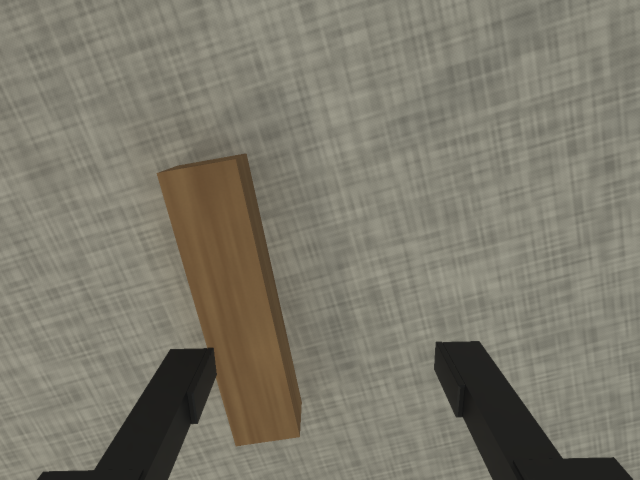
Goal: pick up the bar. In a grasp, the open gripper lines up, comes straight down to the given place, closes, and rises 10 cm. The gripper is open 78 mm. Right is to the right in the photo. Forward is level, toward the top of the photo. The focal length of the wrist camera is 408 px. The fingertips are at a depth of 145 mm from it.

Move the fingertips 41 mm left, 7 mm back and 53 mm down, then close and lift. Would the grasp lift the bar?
Yes.

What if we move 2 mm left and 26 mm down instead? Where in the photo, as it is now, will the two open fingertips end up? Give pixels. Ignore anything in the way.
(225, 325) and (412, 320)

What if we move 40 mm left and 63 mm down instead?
(166, 288) and (320, 284)

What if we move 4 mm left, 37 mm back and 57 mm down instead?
(239, 359) and (390, 355)

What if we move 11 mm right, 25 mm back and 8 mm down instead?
(252, 405) and (451, 400)

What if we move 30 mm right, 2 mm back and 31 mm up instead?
(294, 429) and (566, 422)

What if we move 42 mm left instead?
(98, 360) and (316, 354)
